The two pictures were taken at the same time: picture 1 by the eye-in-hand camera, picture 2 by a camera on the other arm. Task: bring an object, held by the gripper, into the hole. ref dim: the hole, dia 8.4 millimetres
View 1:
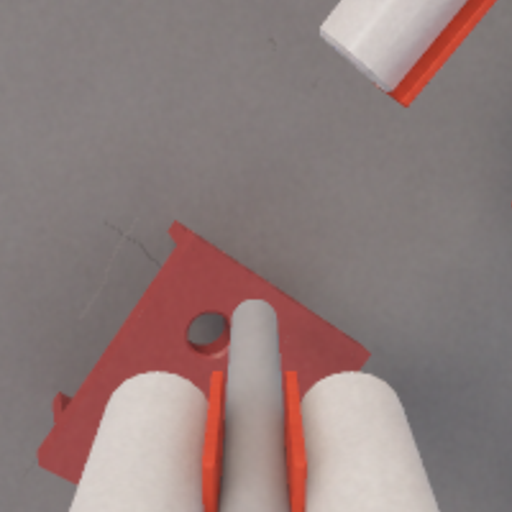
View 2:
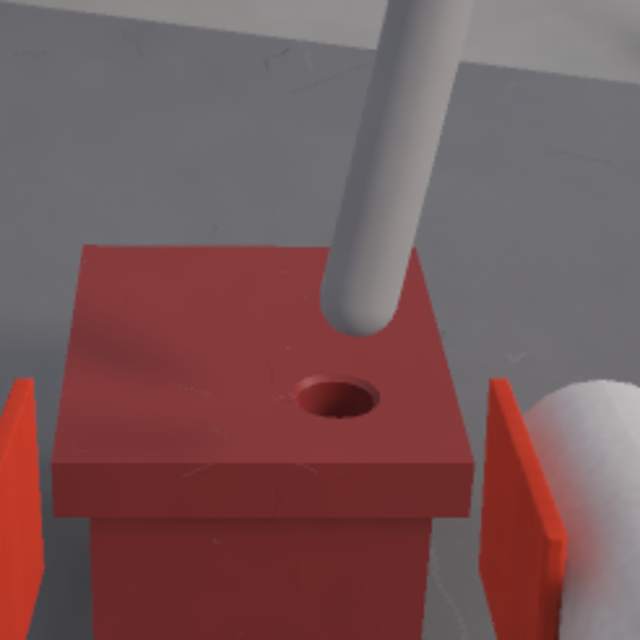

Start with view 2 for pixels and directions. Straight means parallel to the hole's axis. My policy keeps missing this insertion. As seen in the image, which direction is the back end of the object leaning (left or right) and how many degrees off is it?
Right, 10.0 degrees
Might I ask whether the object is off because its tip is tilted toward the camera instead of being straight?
Yes
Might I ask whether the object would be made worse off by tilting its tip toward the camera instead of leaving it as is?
Yes
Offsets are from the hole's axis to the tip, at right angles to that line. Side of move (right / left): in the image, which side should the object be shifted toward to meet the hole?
Left
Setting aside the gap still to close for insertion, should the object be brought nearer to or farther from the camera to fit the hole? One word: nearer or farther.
farther
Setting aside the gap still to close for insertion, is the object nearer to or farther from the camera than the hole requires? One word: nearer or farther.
nearer
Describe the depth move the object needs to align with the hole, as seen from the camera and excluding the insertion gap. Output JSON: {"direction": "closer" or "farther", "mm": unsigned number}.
{"direction": "farther", "mm": 9}
